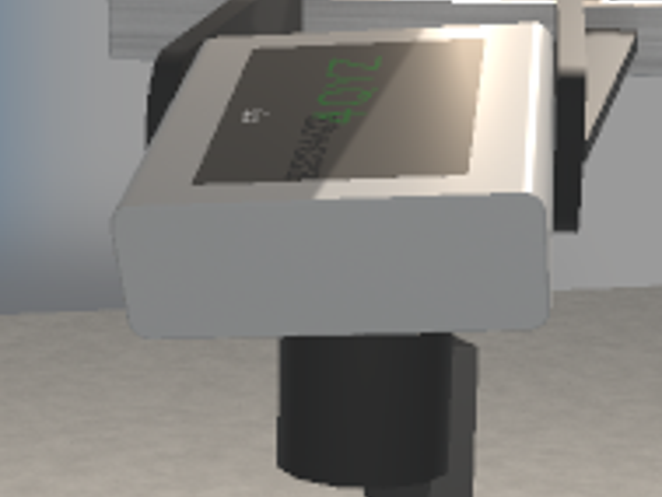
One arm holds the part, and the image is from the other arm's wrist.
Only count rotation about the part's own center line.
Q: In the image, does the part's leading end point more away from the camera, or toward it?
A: toward

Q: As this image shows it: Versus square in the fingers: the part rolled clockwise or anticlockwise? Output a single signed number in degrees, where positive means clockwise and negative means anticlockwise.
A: -5

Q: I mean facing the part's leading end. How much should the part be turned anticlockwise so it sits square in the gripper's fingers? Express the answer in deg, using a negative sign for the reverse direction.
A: -5
